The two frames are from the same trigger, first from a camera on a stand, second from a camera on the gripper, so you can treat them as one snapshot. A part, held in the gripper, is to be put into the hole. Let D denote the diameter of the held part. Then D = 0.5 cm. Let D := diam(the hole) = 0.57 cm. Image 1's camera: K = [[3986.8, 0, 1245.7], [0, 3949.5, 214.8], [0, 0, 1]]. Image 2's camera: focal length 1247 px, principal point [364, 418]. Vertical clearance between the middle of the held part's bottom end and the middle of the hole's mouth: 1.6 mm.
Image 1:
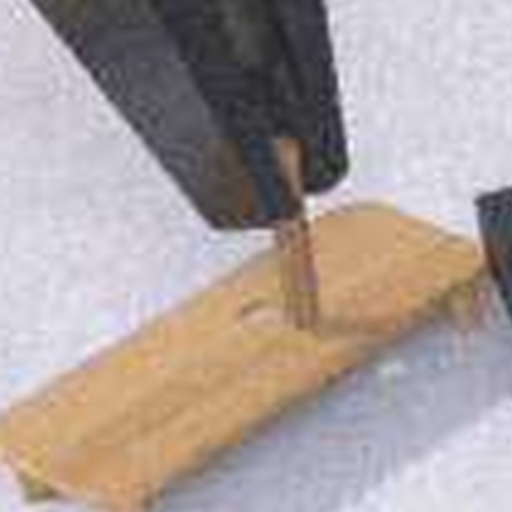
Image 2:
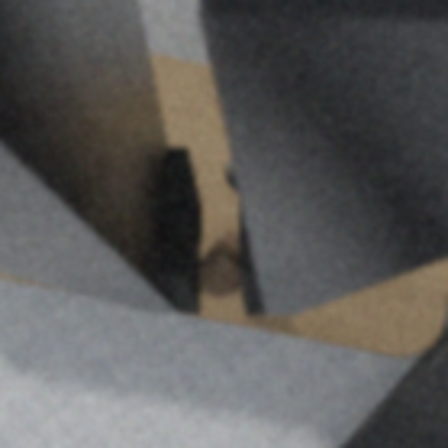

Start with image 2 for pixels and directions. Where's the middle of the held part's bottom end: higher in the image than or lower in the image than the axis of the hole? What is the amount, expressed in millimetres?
9.7 mm lower
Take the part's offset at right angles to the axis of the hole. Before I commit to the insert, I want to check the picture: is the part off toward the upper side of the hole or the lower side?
It's off toward the lower side in the picture.
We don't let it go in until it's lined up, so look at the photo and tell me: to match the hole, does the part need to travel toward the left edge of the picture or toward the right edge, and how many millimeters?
Toward the right edge, 1.8 mm
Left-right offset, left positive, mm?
1.8 mm
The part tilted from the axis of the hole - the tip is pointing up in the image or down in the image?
up
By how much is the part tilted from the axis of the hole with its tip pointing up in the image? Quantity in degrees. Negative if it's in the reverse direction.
4.1
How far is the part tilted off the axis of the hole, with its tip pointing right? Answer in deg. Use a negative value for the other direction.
-3.7
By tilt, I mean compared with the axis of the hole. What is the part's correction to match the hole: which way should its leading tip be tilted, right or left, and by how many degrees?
Right, 3.7 degrees
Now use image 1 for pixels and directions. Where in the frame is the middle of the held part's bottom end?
[303, 321]
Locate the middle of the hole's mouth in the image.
[260, 310]
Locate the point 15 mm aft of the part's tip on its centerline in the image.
[290, 231]
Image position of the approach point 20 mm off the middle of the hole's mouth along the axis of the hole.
[228, 193]
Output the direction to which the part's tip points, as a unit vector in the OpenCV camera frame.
[-0.01, 0.85, 0.53]
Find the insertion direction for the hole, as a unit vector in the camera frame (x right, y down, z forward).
[0.08, 0.83, 0.55]
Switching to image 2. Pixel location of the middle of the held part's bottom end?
[231, 250]
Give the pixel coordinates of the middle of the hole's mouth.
[245, 173]
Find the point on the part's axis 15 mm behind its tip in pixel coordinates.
[225, 262]
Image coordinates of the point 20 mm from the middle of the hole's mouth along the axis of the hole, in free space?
[227, 166]
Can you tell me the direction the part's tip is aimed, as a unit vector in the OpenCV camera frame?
[-0.06, -0.23, 0.97]
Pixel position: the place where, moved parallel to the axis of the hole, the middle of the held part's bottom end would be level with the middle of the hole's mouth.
[233, 249]
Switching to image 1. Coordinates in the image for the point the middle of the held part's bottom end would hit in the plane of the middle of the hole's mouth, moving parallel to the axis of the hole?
[305, 330]
